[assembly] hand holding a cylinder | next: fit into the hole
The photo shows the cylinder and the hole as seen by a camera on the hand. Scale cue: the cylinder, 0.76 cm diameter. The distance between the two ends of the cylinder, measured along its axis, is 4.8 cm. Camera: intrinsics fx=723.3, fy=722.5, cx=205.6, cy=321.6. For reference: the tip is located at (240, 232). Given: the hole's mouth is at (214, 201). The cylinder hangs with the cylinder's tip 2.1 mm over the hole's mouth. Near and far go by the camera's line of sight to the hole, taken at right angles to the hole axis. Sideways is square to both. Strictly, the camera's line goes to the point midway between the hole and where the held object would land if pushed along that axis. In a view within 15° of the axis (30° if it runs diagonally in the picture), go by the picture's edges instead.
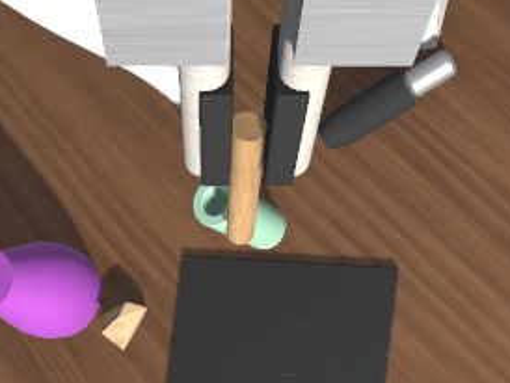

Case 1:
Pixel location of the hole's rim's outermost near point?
(225, 206)
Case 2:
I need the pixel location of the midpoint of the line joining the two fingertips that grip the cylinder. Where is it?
(246, 153)
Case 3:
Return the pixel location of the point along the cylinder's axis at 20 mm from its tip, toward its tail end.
(243, 194)
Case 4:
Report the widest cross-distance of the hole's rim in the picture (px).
28
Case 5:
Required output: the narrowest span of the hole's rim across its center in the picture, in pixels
24
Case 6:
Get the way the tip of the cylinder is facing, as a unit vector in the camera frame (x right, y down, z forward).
[0.01, 0.35, 0.94]
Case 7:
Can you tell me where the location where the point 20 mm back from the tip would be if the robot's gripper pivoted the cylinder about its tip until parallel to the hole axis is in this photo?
(207, 216)
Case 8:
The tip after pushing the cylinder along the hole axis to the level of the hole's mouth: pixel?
(243, 233)
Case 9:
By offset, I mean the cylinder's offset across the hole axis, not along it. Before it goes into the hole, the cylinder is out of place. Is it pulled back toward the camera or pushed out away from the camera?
Pulled back
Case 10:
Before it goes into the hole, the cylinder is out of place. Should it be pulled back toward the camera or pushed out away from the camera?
Pushed out
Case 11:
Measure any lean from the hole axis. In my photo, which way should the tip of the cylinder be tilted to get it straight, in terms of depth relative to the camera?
Toward the camera
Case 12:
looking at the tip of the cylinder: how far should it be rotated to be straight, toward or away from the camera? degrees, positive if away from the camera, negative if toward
-16°
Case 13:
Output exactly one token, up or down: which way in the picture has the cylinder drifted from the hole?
down
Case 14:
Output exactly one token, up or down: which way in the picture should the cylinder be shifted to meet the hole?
up
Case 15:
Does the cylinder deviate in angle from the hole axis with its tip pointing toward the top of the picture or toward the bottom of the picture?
Down
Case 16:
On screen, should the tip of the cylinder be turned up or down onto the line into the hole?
up
